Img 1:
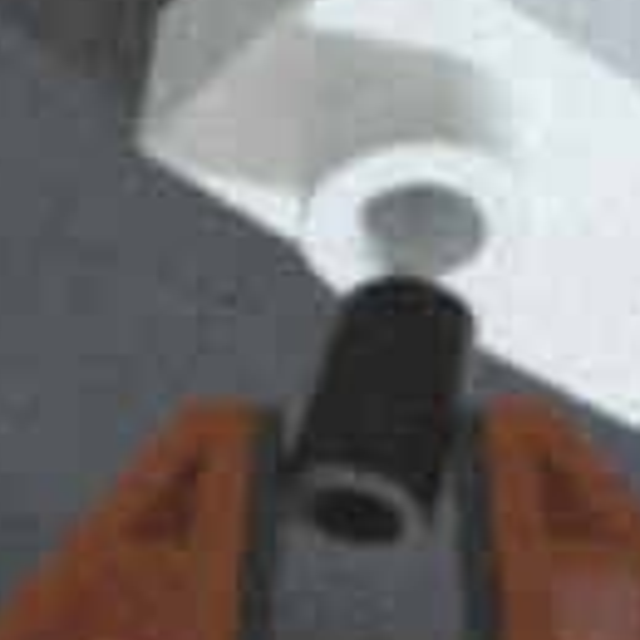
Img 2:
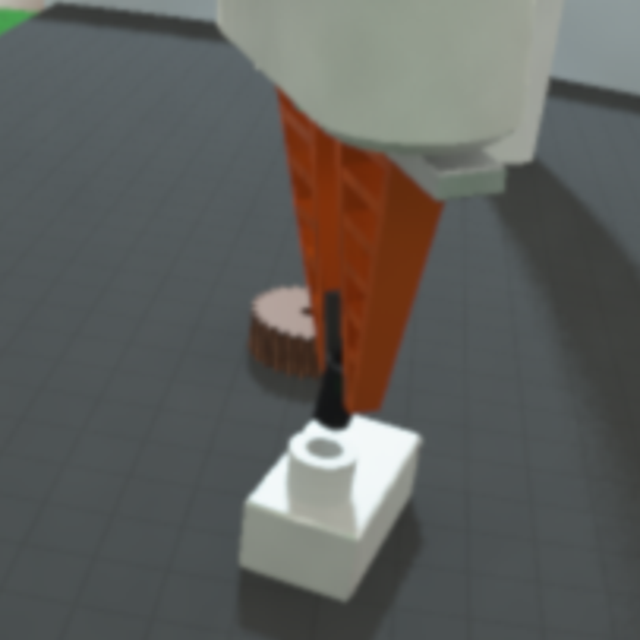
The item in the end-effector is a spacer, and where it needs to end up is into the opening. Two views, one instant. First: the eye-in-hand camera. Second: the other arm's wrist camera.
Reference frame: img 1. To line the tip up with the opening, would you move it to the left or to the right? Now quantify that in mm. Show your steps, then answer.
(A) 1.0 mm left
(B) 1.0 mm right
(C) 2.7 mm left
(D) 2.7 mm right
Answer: Tip at [408, 322], opening at [418, 232]
Gap along the axis ≈ 10.5 mm
Pushed straight in, it lands at [406, 237]
Its miss has a component of 11.9 px to the left
Scale that way ≈ 12.08 px/mm
Offset = 11.9 / 12.08 = 1.0 mm
=> B
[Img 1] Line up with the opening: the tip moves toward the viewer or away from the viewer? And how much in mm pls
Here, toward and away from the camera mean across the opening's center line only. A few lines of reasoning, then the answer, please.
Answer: Img 1: tip at [408, 322], opening at [418, 232]
Img 2: tip at [332, 418], opening at [324, 448]
Let g be the gap along the axis, d the offset away from img 1's camera, and s the offset to the right in img 1
s ≈ -1.0 mm
In img 1 it looks 7.5 mm out along the axis: 0.67 g + 0.74 d = 7.5
In img 2 it looks 1.0 mm across the axis (right is positive): 0.9 d - 0.43 s = 1.0
Solving: g = 10.5 mm, d = 0.6 mm
=> 0.6 mm toward
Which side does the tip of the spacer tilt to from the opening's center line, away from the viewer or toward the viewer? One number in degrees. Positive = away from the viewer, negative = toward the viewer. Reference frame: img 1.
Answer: -1
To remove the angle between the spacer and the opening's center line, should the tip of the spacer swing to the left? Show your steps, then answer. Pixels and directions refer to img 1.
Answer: Tip at [408, 322]
20 mm back along its center line: [356, 506]
If it were straight, that would be at [413, 506]
The difference has a component of 57.2 px to the left
At about 14.26 px/mm, that's 57.2 / 14.26 = 4.0 mm
Its back end leans asin(4.0 / 20) = 12° that way, so its tip points to the right
=> Yes
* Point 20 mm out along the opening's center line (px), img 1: [424, 400]
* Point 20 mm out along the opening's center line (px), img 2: [333, 387]
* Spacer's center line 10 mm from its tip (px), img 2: [340, 391]
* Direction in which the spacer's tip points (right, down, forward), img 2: [-0.27, 0.75, 0.60]
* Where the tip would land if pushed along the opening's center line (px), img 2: [327, 450]
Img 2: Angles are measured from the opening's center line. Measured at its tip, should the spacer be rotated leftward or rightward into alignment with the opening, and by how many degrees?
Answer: Rightward, 6°
